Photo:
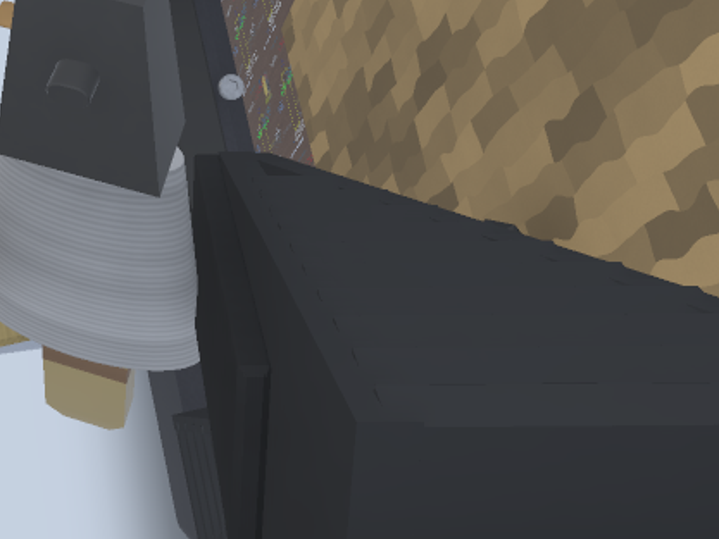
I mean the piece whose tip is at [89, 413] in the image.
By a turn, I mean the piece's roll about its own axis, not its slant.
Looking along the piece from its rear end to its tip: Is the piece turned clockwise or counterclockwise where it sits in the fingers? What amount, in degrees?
18.3 degrees clockwise
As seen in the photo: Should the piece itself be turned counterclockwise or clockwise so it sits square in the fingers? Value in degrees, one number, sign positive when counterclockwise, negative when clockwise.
18.3
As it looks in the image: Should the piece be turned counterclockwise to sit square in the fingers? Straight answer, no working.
yes
